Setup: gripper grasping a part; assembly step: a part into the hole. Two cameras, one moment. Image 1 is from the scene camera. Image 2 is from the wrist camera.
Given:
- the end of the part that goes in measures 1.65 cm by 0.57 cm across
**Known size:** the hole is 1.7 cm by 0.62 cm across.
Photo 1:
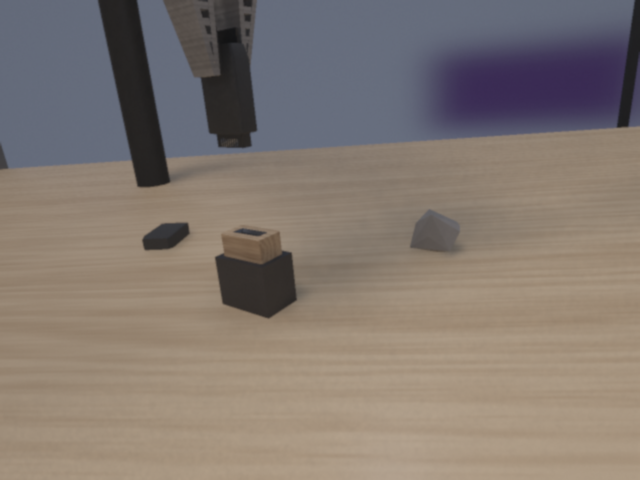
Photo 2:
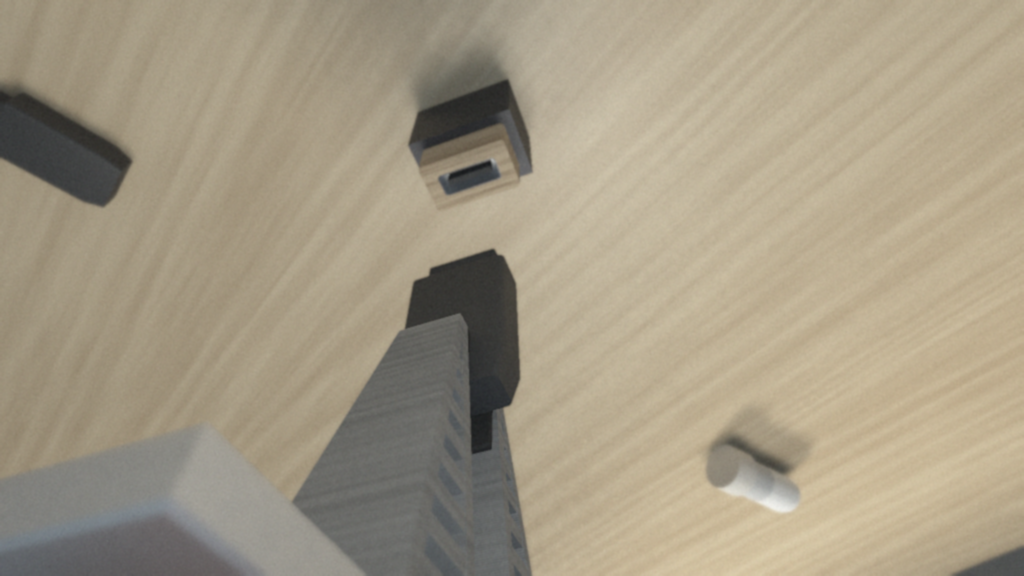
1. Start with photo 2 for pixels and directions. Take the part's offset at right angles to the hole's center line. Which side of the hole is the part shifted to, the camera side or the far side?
The far side, 1.9 mm.

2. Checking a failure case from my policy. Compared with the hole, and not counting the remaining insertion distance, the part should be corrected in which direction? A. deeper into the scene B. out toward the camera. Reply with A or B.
B

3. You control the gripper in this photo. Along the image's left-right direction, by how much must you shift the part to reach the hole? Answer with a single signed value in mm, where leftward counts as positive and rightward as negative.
+1.1 mm

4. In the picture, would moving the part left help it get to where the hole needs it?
Yes

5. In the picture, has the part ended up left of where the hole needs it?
No
